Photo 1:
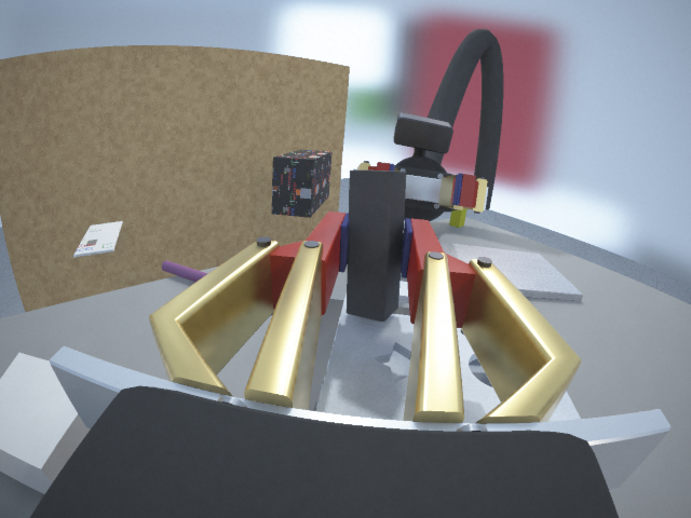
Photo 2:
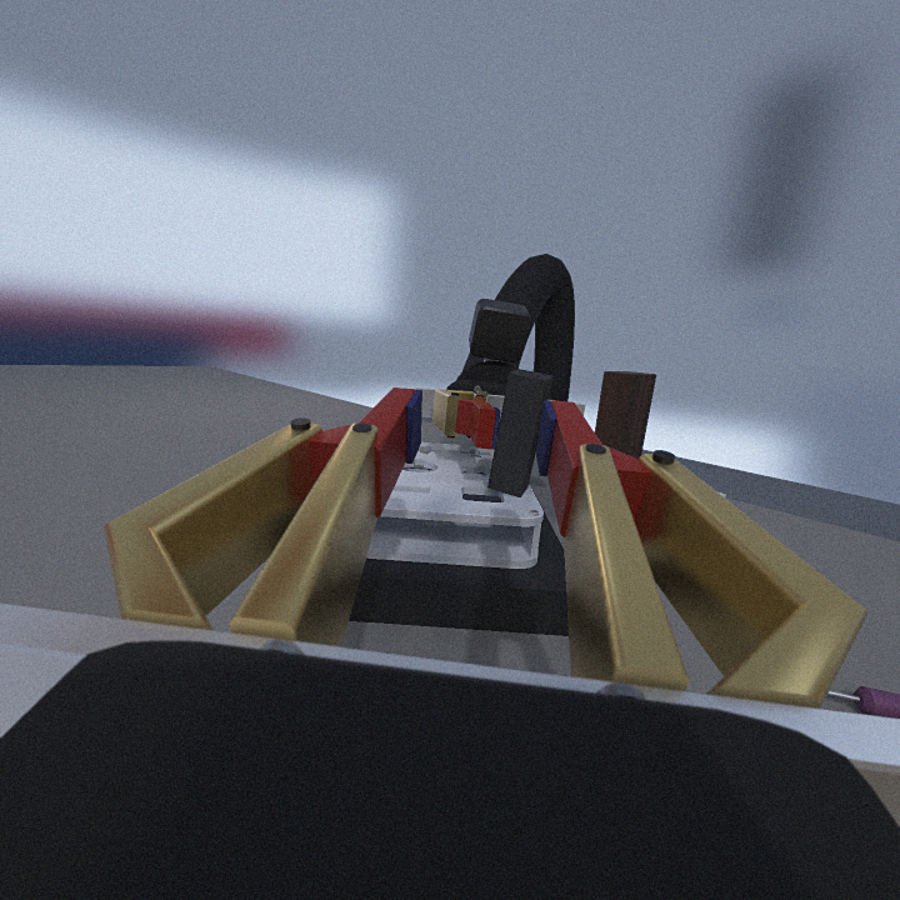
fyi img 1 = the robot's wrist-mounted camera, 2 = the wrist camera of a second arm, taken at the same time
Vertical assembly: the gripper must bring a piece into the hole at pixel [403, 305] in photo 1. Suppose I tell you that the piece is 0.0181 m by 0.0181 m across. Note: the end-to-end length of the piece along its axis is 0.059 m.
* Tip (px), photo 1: (372, 310)
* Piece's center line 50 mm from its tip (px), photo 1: (377, 194)
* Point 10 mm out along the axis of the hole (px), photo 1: (406, 286)
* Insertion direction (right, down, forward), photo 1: [-0.08, 0.92, 0.38]
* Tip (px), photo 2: (508, 486)
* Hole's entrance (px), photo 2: (482, 494)
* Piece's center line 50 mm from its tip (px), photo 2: (527, 393)
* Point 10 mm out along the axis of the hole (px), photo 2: (484, 475)
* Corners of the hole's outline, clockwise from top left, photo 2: (461, 486), (500, 489), (505, 503), (462, 500)
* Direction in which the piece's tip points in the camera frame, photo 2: [-0.14, 0.93, 0.35]
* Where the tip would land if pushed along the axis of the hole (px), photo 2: (507, 489)
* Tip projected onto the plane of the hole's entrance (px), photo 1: (372, 313)
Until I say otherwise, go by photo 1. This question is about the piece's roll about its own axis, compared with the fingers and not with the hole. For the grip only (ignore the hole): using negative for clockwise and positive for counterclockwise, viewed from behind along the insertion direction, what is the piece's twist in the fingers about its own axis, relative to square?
-22°
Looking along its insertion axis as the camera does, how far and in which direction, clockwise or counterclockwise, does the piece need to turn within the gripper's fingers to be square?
It needs to turn 22° counterclockwise in the fingers.
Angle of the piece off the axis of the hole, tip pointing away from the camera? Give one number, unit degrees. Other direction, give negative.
-6
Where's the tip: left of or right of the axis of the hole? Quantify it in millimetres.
Left, 13 mm
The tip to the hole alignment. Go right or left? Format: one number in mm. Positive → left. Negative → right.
-13
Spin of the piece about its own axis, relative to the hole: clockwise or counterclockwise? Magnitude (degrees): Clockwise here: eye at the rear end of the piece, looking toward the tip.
Clockwise, 22°
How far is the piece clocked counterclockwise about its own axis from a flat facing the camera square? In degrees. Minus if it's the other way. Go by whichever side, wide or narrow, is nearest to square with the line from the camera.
-23
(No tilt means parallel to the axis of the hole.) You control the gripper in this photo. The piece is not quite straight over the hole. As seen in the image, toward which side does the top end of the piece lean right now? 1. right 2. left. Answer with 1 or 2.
2
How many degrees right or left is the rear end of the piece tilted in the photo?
4° left.
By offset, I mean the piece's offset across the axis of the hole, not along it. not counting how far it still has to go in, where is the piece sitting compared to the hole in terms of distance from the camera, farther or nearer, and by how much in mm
nearer, 11 mm
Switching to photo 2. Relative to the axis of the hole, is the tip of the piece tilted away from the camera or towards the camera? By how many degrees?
Away, 6°
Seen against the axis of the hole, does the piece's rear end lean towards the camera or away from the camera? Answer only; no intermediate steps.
Towards
